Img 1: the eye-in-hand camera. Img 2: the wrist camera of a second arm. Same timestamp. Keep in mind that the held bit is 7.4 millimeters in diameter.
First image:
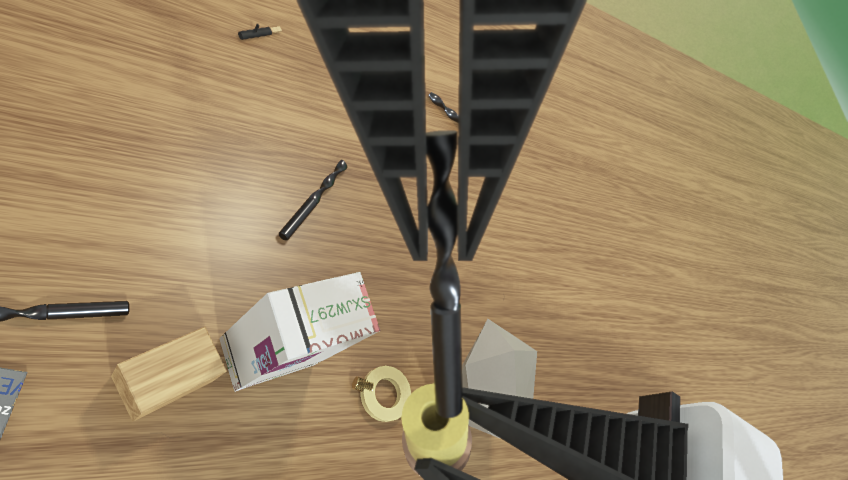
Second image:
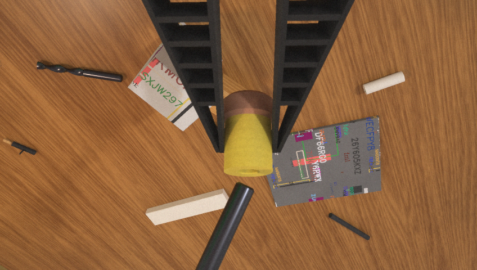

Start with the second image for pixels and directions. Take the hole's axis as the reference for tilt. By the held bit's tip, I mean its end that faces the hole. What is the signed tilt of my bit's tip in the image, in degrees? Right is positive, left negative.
25°
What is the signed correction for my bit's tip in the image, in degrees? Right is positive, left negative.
-25°
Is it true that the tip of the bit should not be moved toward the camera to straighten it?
Yes
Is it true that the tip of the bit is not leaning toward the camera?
No
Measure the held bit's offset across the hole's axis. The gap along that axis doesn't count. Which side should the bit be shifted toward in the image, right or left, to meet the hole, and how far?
Right, 0.8 mm
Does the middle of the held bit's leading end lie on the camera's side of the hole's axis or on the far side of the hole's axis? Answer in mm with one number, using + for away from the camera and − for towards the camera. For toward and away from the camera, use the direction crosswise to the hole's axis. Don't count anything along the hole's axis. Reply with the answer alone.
-3.9
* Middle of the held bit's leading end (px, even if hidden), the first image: (449, 409)
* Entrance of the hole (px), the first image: (435, 415)
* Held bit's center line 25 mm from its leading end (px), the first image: (446, 334)
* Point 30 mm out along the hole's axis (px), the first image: (431, 374)
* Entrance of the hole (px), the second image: (248, 171)
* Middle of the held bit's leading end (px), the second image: (246, 185)
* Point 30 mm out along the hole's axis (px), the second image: (248, 256)
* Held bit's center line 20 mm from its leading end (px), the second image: (221, 237)
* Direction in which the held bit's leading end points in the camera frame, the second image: [0.43, -0.89, 0.15]
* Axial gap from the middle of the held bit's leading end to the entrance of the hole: 5.8 mm
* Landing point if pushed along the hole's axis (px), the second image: (246, 169)
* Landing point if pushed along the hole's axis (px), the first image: (449, 417)
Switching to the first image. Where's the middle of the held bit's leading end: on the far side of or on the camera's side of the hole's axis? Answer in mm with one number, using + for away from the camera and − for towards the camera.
-0.5
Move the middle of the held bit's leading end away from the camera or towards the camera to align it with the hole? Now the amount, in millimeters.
0.5 mm away
